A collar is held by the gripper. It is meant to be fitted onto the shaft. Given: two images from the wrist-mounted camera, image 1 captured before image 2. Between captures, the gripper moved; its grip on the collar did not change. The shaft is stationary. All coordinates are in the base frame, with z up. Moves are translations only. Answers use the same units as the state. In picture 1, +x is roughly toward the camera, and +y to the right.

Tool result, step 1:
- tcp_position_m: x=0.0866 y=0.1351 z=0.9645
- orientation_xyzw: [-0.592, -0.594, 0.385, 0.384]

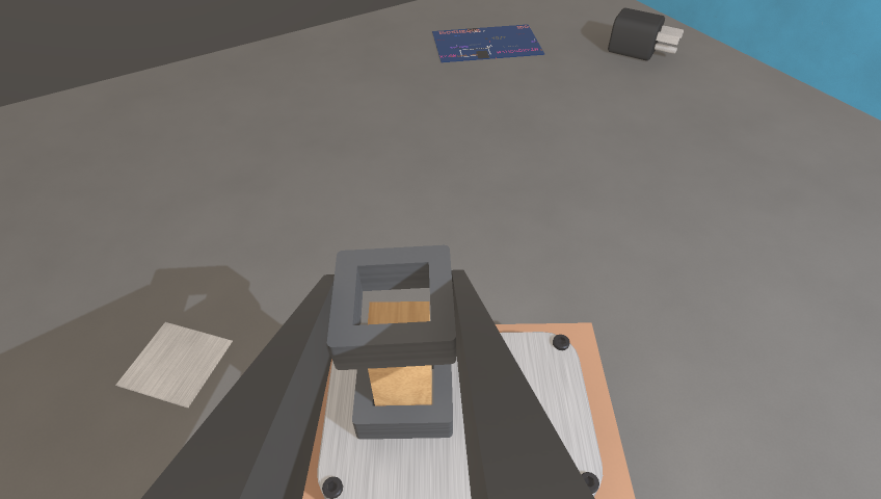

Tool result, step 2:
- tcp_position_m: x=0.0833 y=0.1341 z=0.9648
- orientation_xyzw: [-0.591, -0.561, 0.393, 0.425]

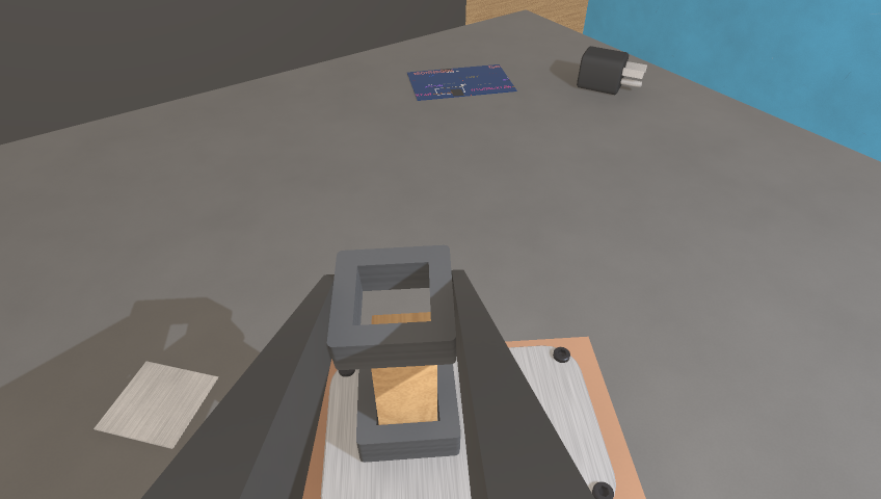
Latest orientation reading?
[-0.591, -0.561, 0.393, 0.425]
